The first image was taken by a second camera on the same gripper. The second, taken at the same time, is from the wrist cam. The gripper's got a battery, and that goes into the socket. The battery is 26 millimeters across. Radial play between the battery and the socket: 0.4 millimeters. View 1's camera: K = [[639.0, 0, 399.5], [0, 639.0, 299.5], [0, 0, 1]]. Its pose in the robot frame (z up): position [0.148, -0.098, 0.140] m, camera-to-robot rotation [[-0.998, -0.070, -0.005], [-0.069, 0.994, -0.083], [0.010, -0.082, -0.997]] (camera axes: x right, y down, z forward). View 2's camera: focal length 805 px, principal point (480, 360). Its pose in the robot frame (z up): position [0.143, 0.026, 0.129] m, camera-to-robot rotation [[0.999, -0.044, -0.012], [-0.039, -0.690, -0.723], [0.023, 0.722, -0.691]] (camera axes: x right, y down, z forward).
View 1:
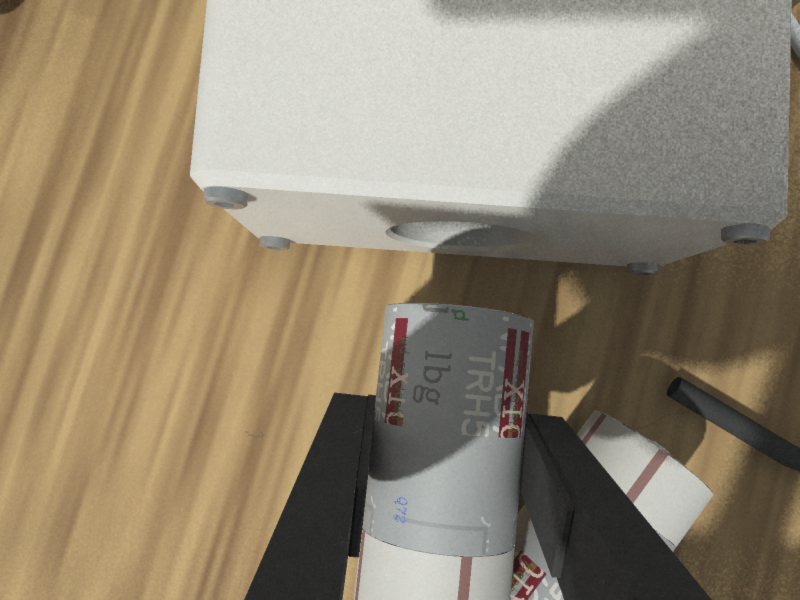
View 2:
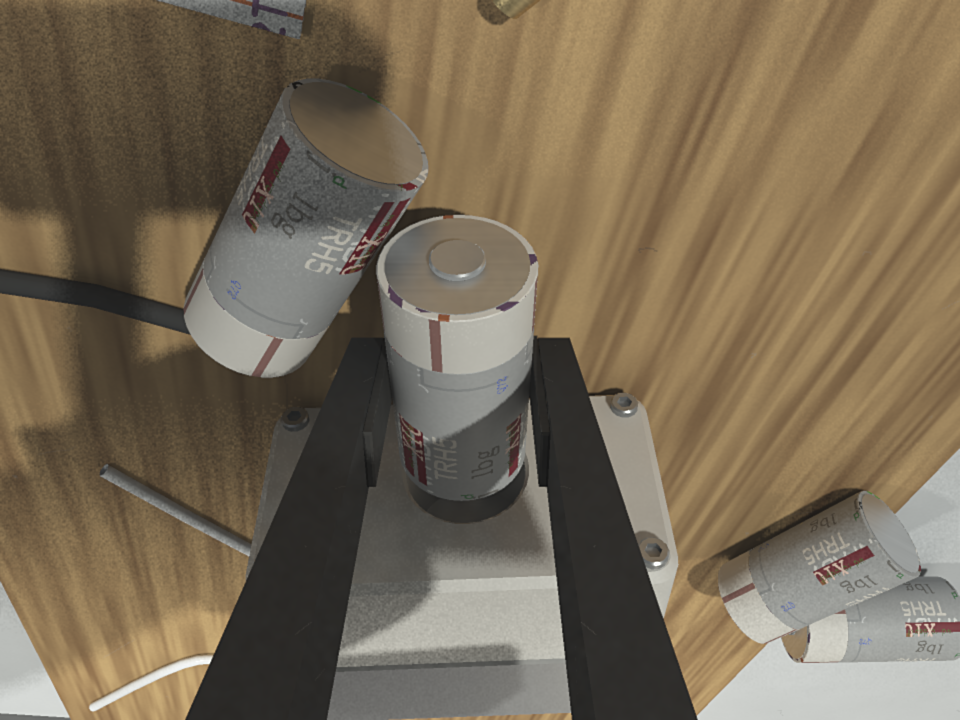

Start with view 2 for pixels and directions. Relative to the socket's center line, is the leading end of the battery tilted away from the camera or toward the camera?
away
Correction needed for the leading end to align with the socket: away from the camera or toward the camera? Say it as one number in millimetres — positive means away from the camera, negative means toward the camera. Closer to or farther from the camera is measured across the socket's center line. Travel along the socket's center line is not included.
4.9
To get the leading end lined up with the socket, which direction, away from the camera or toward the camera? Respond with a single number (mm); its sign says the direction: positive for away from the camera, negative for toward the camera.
4.9
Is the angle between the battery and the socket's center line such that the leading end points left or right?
left
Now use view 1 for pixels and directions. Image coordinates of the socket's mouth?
(461, 237)
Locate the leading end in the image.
(459, 312)
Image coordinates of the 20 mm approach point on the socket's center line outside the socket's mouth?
(454, 345)
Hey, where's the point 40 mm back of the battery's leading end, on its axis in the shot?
(436, 546)
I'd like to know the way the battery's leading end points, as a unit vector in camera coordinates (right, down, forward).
[0.11, -0.99, 0.11]
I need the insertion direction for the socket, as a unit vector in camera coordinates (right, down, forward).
[0.07, -0.99, 0.08]
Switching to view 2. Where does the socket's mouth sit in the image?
(465, 469)
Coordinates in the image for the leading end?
(462, 447)
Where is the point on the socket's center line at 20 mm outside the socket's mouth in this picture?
(460, 411)
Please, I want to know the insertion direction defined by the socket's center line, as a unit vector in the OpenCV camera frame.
[0.04, 0.69, 0.72]
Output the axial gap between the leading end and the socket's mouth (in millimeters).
14.3 mm
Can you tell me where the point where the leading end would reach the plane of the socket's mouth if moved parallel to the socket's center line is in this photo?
(466, 487)
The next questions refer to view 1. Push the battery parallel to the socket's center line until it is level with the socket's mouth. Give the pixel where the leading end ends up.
(464, 232)
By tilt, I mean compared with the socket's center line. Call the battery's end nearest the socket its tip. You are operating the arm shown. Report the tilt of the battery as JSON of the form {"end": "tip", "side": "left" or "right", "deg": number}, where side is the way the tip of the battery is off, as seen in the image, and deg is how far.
{"end": "tip", "side": "right", "deg": 2}
